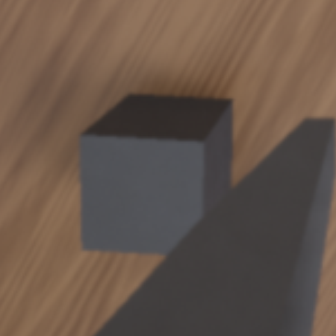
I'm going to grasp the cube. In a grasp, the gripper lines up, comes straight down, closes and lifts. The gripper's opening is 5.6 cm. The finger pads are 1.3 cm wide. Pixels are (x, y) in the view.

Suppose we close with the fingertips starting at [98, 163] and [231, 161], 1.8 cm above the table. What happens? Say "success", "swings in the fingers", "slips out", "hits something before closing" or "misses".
success
